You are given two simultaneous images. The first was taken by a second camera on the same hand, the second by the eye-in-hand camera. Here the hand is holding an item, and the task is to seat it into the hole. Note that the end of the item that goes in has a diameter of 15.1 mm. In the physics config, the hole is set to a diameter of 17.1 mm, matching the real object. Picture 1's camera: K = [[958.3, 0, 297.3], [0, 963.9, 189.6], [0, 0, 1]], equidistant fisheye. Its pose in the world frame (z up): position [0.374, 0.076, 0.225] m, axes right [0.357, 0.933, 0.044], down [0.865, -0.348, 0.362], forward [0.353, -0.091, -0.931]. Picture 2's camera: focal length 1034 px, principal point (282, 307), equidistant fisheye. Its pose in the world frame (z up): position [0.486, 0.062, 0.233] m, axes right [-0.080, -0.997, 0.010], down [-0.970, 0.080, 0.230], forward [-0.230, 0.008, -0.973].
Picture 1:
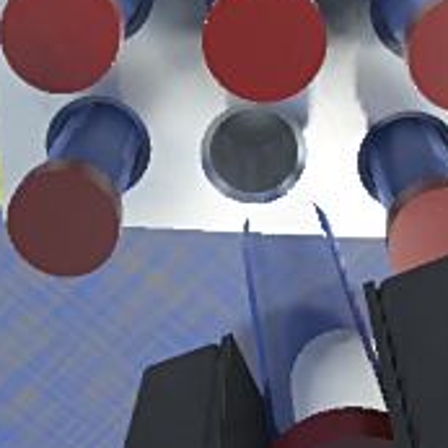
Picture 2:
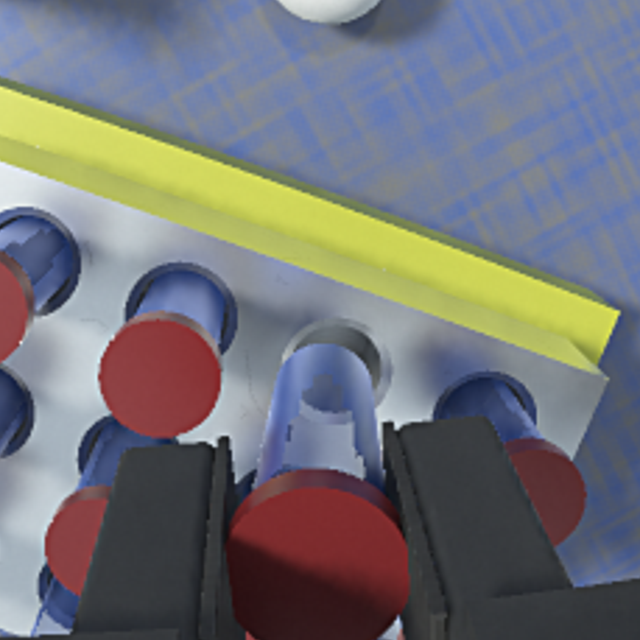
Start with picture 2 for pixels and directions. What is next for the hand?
Swing the item's tail end 3° right and 3° away from the camera, pivoting on its tip. Shift the item 3 mm right and 6 mm away from the camera. Then push it straight in.
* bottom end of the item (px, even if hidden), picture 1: (286, 234)
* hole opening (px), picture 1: (254, 154)
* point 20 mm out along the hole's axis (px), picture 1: (254, 193)
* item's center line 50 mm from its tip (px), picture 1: (328, 412)
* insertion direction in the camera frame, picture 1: [-0.04, -0.36, 0.93]
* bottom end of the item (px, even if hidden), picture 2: (323, 388)
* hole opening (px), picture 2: (336, 372)
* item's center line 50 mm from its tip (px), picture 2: (318, 510)
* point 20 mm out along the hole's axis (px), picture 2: (343, 407)
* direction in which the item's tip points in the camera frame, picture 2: [0.05, -0.19, 0.98]
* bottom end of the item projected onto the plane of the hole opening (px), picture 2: (316, 342)
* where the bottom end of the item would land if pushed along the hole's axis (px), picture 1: (281, 175)
